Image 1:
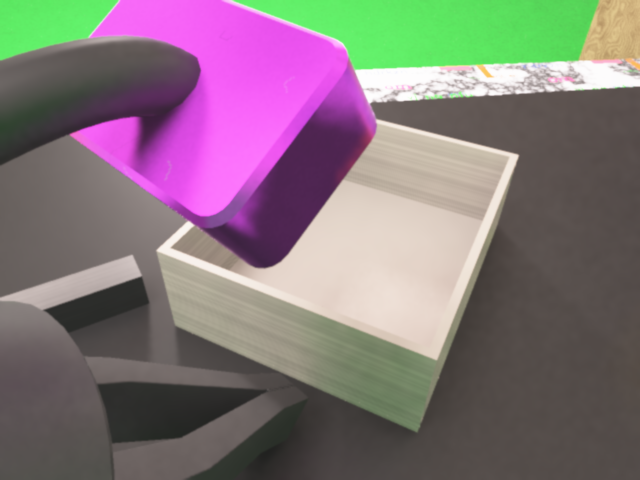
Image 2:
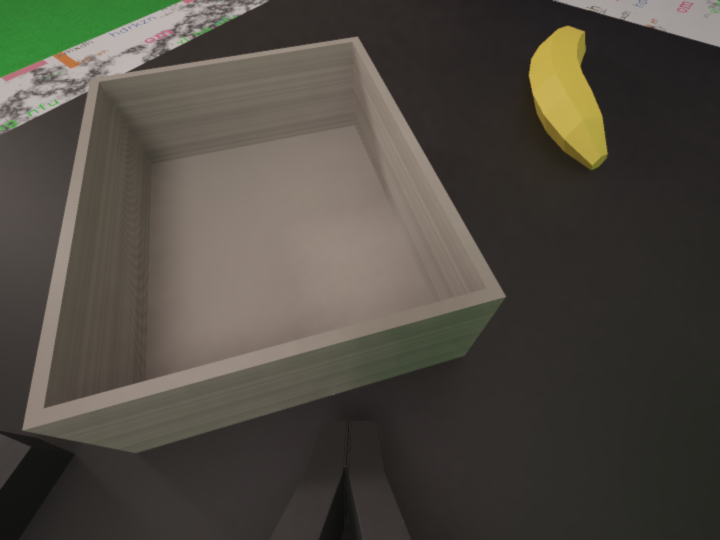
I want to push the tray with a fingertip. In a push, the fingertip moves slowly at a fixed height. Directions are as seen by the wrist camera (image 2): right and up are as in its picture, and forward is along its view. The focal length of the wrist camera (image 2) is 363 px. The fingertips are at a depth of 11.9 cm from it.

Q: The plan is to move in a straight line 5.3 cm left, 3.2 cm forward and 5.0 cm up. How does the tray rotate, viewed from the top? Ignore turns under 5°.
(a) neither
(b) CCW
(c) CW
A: c

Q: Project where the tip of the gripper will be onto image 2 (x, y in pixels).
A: (225, 289)

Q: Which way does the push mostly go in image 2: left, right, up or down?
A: up

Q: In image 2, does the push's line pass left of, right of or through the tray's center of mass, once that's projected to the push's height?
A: Left of it

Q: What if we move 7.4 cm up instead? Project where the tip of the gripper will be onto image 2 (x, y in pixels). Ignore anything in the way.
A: (349, 220)
